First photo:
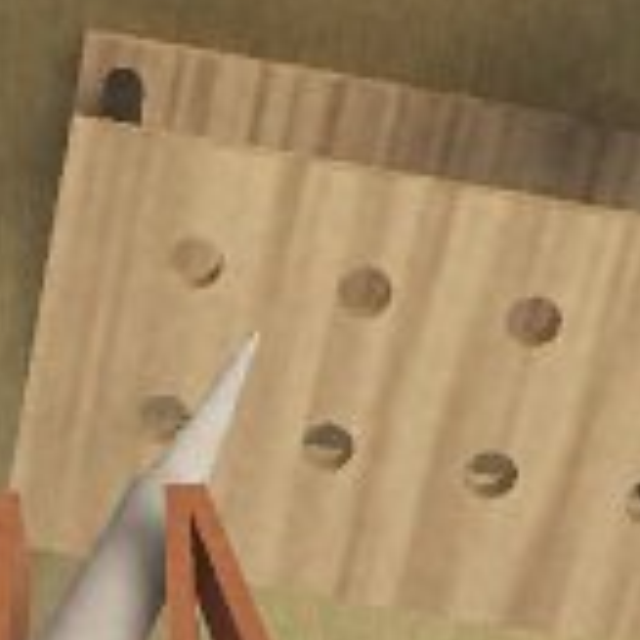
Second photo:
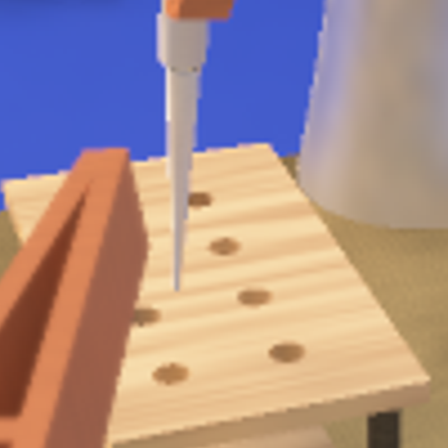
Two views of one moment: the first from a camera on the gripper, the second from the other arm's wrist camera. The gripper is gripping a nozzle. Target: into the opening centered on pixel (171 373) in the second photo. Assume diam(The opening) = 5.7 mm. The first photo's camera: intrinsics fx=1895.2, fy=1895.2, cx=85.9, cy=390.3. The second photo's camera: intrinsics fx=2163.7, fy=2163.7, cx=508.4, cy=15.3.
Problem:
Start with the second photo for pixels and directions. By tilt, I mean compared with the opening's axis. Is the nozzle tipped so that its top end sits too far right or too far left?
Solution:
right

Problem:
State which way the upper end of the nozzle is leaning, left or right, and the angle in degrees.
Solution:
Right, 2.9 degrees

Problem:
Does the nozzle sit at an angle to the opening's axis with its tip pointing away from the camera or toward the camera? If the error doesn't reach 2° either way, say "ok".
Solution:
away

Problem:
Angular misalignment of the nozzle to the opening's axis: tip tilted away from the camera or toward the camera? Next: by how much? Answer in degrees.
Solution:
away, 12.1°

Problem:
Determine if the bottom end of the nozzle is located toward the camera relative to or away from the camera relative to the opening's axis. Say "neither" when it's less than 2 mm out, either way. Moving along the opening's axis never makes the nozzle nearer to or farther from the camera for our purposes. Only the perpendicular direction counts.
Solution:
away

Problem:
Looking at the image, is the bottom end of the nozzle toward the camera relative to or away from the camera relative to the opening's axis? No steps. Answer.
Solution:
away

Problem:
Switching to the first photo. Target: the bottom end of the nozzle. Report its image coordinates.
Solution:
(254, 336)

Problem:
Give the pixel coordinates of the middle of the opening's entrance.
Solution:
(194, 263)

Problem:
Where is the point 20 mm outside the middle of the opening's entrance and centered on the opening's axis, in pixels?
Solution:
(198, 332)

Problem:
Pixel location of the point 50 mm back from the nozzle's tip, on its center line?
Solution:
(143, 546)

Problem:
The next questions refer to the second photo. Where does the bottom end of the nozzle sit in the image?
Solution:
(177, 288)

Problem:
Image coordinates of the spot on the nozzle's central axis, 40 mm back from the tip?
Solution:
(182, 72)

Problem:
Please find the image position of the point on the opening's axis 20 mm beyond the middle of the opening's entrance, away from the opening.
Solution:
(166, 255)

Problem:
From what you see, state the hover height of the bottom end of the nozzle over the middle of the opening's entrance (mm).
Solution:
10.6 mm

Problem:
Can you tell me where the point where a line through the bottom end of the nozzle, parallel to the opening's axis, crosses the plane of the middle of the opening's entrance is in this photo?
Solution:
(179, 349)

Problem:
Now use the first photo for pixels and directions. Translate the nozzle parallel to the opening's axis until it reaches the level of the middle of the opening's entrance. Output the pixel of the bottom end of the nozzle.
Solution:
(249, 299)
